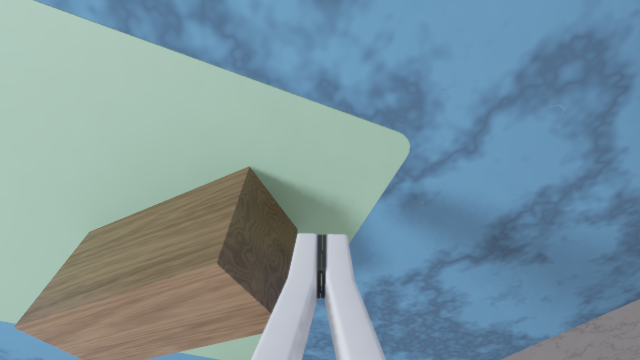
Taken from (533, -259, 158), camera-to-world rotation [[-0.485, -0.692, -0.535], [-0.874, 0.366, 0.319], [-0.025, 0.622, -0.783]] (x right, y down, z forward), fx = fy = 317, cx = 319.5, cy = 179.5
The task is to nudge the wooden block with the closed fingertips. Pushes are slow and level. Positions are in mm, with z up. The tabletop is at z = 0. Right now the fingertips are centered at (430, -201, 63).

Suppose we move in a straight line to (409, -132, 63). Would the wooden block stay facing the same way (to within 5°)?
No

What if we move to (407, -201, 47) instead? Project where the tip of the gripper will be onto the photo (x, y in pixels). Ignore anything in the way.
(343, 251)

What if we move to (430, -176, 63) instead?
(278, 264)
